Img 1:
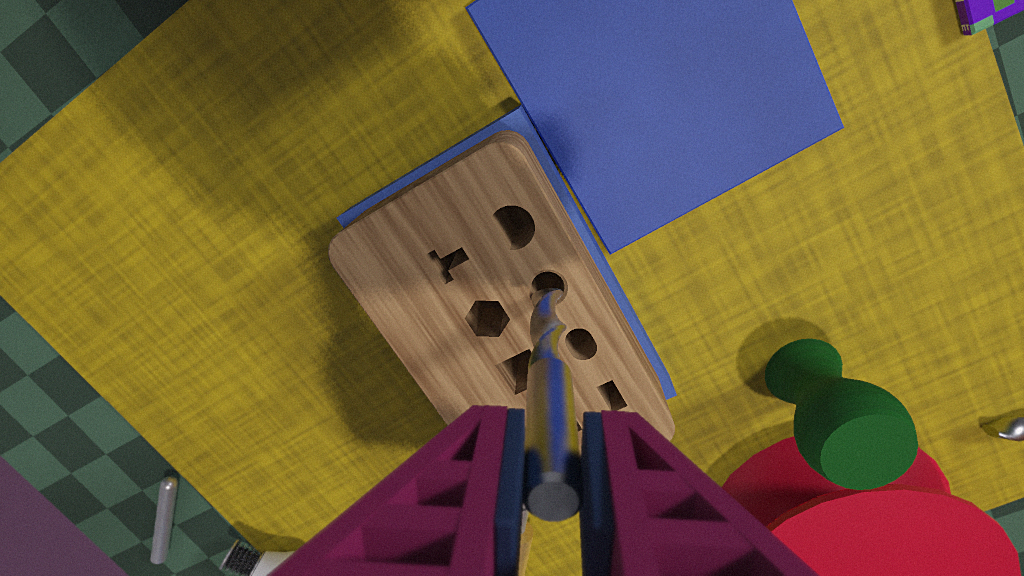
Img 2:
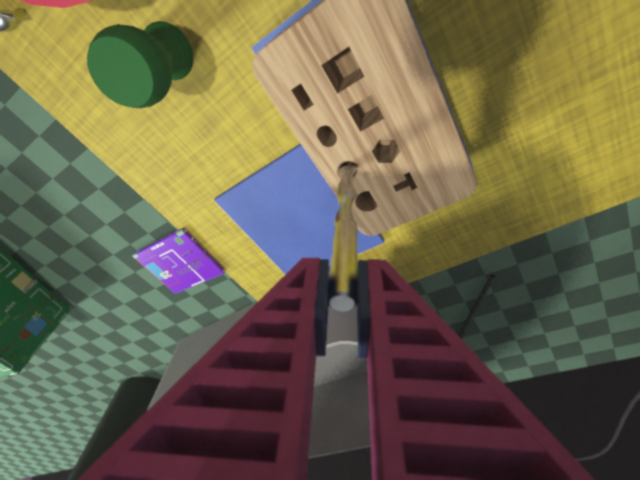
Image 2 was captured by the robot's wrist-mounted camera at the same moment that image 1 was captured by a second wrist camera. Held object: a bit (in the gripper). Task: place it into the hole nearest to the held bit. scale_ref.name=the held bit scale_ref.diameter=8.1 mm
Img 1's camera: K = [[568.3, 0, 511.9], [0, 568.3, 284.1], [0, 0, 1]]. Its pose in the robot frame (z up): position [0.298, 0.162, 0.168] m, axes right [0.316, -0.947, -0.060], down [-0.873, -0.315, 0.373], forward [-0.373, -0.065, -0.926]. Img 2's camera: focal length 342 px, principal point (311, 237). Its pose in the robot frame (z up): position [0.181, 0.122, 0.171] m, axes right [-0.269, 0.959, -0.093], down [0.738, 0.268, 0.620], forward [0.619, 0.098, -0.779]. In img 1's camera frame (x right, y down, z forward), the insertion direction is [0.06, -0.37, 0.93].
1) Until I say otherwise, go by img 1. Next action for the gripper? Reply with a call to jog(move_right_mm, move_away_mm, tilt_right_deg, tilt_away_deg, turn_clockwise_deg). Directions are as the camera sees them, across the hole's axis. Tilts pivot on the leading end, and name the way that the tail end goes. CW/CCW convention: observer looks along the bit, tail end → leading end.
jog(0.1, -1.3, -1, 2, 0)
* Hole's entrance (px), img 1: (547, 288)
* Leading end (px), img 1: (547, 295)
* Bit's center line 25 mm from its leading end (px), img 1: (548, 339)
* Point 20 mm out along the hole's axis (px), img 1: (547, 323)
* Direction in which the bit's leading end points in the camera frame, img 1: [0.05, -0.35, 0.94]
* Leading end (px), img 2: (348, 169)
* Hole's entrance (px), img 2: (348, 170)
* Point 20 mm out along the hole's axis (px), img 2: (347, 195)
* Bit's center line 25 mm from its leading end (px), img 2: (346, 202)
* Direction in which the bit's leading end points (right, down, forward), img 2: [0.11, -0.64, 0.76]
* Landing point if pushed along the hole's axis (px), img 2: (348, 168)
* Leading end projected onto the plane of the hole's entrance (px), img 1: (547, 293)

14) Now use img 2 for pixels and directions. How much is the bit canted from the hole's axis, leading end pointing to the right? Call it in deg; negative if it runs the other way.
+1
